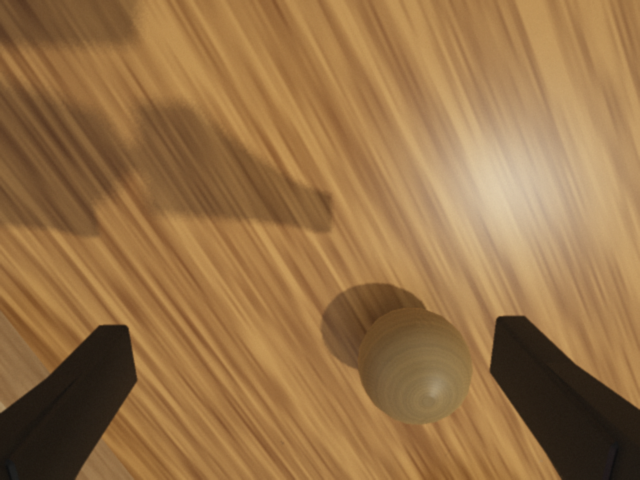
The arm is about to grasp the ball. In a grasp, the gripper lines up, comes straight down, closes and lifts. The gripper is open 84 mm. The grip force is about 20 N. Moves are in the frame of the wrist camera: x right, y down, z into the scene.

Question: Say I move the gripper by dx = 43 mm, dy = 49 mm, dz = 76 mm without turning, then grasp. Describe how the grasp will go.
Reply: A finger catches its edge, and pushes it aside.
